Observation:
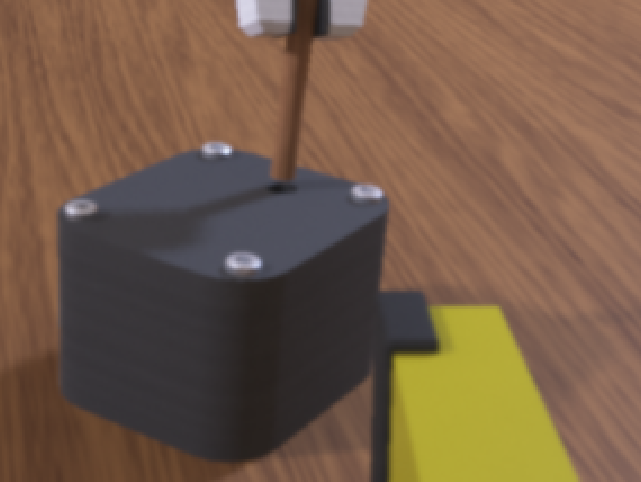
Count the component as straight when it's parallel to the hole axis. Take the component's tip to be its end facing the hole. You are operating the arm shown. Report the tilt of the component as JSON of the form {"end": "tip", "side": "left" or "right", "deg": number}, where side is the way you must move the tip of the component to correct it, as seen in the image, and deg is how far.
{"end": "tip", "side": "right", "deg": 3}
